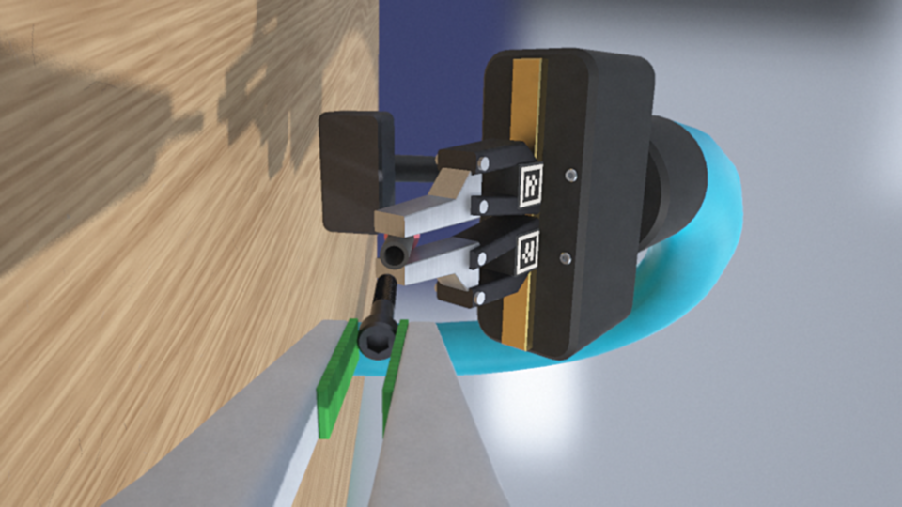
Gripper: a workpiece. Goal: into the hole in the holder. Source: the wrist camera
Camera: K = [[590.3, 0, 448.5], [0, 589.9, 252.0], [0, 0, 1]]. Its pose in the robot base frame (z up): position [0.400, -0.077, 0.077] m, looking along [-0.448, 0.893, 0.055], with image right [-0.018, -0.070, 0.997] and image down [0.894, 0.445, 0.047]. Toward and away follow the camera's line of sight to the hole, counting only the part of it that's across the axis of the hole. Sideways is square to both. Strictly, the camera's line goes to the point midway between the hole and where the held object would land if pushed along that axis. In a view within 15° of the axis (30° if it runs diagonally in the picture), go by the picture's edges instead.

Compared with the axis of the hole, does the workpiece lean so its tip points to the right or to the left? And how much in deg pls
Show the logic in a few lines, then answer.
Tip at [386, 283]
30 mm back along its center line: [379, 330]
If it were straight, that would be at [371, 324]
The difference has a component of 9.9 px to the right
At about 4.42 px/mm, that's 9.9 / 4.42 = 2.2 mm
Its back end leans asin(2.2 / 30) = 4° that way, so its tip points to the left
Final answer: 4 degrees left
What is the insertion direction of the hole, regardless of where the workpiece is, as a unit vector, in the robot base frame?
[-0.67, 0.74, 0.06]
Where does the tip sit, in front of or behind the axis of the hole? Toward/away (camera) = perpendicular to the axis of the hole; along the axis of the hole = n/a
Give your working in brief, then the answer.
Tip at [386, 283], hole at [394, 255]
Gap along the axis ≈ 17.5 mm
Pushed straight in, it lands at [393, 265]
Its miss has a component of 8.8 px away from the viewer
Scale that way ≈ 3.15 px/mm
Offset = 8.8 / 3.15 = 2.8 mm
Final answer: behind
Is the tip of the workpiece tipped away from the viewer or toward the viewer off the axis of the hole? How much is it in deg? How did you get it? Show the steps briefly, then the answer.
If it were straight, the workpiece would be seen about 20° from end-on
It's seen about 21° from end-on
Its back end leans 21 - 20 = 1° away from the viewer, so its tip points toward the viewer
Final answer: 1 degree toward
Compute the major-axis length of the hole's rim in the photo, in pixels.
21
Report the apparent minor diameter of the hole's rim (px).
20
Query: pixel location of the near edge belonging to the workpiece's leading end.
[390, 273]
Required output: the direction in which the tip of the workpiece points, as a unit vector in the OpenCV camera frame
[-0.05, -0.31, 0.95]
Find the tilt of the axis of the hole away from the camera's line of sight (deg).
17
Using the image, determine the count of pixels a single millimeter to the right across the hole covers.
3.3
